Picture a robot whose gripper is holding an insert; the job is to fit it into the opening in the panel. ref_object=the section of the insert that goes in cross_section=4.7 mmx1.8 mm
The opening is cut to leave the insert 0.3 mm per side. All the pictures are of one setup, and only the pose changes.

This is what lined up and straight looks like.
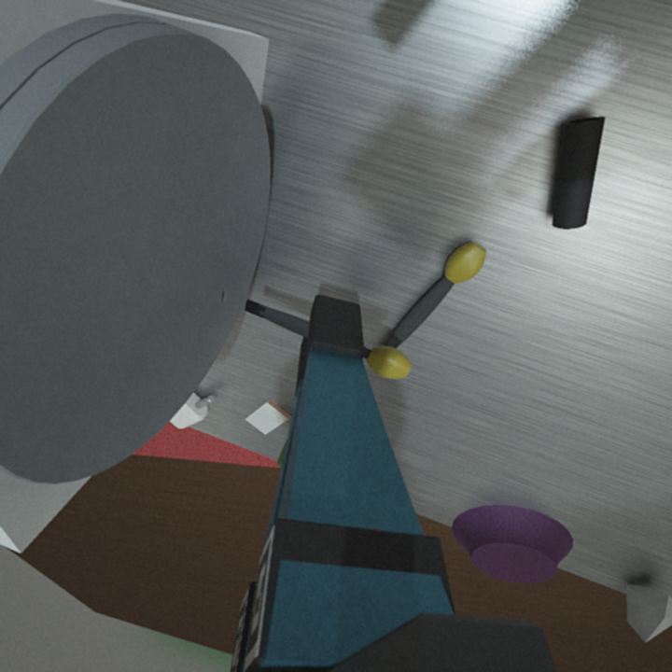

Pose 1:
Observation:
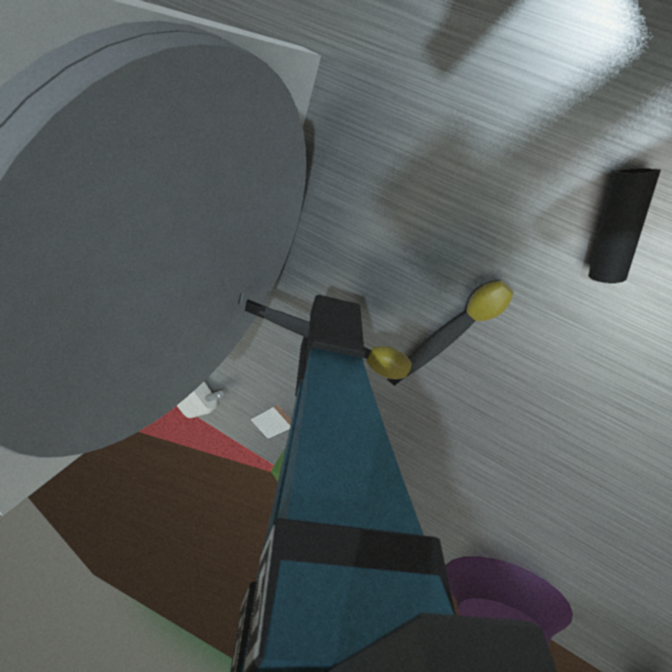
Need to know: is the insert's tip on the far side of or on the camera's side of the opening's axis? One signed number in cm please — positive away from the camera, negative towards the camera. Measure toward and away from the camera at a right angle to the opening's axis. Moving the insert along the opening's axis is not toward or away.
-0.12
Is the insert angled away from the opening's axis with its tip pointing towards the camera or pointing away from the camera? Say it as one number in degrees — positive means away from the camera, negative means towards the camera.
-5
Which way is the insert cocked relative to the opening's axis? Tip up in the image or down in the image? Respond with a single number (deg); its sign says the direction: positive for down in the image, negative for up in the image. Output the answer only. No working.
+9
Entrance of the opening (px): (240, 298)
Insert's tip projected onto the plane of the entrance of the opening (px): (238, 299)
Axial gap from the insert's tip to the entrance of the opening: 0.37 cm

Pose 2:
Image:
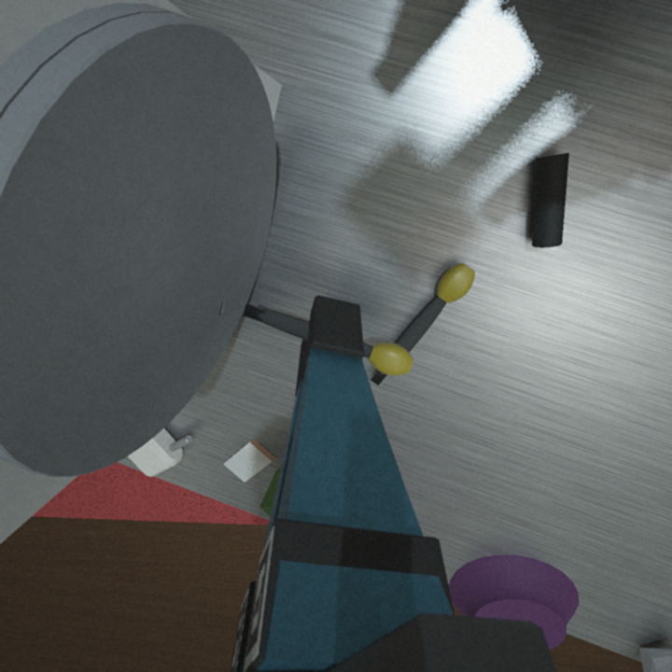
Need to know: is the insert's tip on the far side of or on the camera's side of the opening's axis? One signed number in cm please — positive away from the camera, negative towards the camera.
-0.03
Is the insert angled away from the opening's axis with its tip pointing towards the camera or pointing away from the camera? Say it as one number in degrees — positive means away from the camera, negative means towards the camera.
-2
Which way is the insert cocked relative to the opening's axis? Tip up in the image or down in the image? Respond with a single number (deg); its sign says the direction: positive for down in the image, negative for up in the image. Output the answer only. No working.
+3
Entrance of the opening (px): (222, 308)
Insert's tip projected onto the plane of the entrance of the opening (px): (224, 301)
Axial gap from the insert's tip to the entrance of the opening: 0.81 cm

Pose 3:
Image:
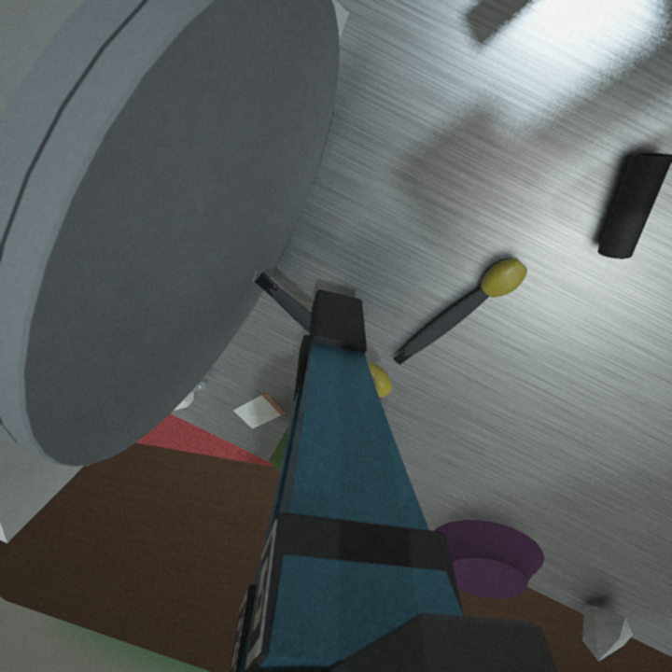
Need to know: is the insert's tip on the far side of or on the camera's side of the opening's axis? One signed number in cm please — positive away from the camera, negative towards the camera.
+0.13
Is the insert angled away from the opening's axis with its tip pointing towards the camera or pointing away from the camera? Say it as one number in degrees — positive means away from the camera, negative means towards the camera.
-9
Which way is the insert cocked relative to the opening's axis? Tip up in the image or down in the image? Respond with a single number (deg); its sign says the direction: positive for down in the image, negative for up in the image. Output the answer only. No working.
-13
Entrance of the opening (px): (253, 277)
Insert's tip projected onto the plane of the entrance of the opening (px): (255, 275)
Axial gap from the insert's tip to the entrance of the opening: 0.10 cm

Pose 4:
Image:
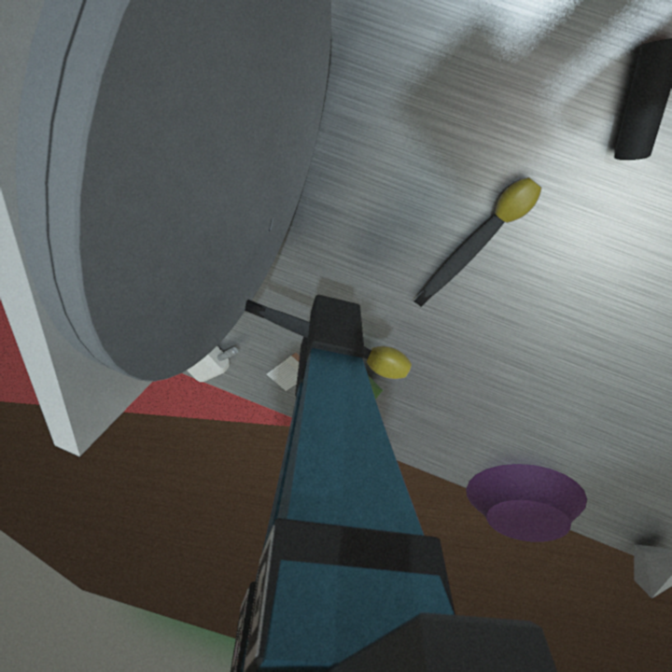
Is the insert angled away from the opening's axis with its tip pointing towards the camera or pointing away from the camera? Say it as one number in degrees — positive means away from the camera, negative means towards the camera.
+2
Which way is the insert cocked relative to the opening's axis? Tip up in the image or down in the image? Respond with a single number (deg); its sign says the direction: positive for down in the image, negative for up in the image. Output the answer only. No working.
+2
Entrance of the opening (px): (271, 224)
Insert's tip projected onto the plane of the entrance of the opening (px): (239, 301)
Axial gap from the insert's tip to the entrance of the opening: 0.28 cm

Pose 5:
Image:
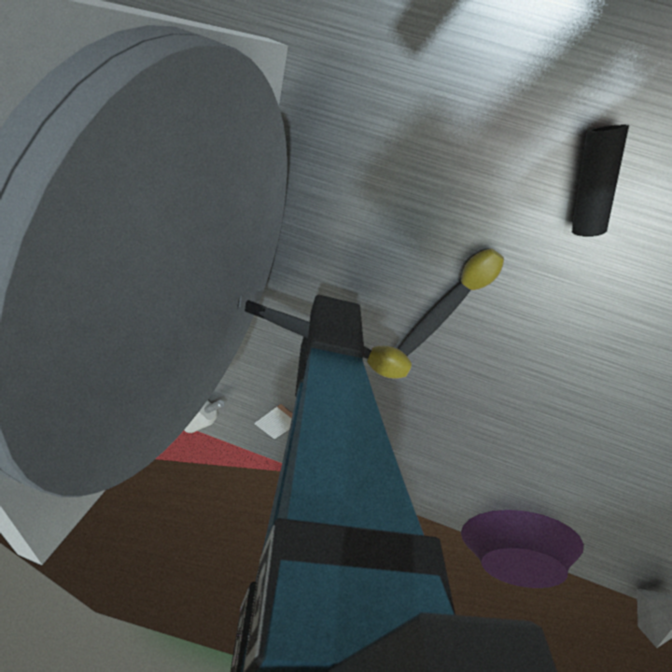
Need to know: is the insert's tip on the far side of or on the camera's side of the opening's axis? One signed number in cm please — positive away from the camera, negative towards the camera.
+0.03
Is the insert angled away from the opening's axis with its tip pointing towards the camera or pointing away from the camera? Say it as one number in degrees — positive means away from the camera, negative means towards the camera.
0
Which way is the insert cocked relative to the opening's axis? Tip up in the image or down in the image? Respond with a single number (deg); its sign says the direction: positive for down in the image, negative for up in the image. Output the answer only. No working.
0
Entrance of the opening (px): (239, 302)
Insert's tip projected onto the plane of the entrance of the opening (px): (239, 302)
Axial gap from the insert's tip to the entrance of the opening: 0.26 cm

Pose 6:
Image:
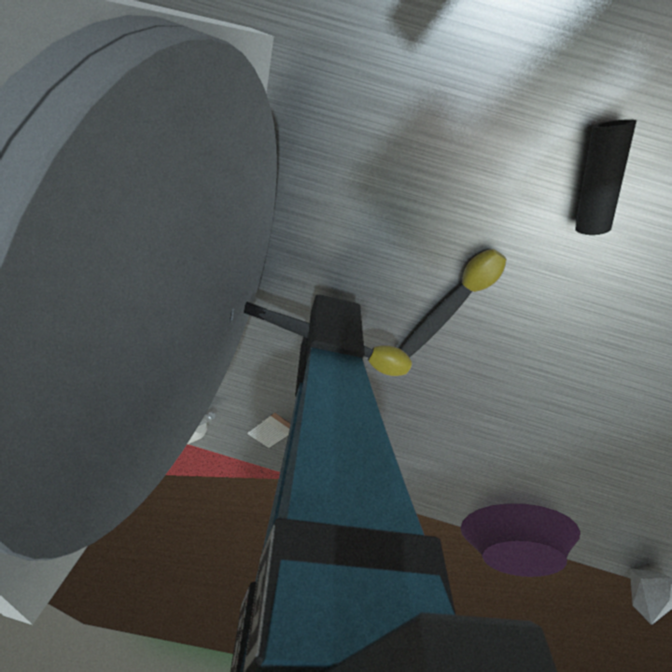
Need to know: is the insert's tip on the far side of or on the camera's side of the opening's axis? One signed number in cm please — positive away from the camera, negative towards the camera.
+0.48
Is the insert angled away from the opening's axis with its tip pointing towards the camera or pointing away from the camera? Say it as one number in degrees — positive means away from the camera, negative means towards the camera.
-4
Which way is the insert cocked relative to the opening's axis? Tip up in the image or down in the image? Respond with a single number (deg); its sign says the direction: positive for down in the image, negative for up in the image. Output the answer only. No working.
-1
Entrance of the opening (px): (231, 315)
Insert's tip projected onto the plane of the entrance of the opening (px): (239, 305)
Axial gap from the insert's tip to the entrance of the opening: 0.21 cm
